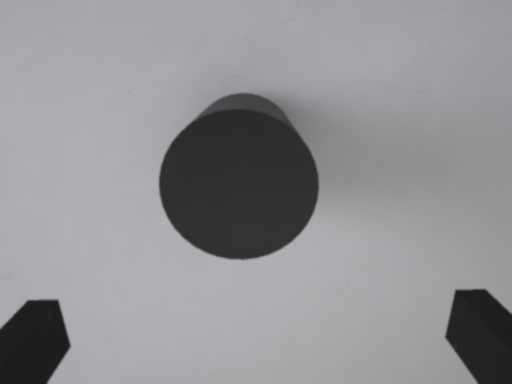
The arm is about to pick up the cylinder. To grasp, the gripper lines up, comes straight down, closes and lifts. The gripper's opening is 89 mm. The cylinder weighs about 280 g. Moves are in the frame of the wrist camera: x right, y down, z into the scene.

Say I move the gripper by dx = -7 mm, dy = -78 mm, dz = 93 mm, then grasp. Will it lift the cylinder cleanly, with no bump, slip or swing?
No.

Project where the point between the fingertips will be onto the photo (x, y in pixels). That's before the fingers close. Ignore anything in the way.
(242, 95)

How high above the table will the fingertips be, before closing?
42 mm

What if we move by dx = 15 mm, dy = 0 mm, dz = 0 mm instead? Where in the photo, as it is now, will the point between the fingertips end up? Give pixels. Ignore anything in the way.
(321, 314)

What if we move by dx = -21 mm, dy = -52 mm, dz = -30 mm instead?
(118, 34)
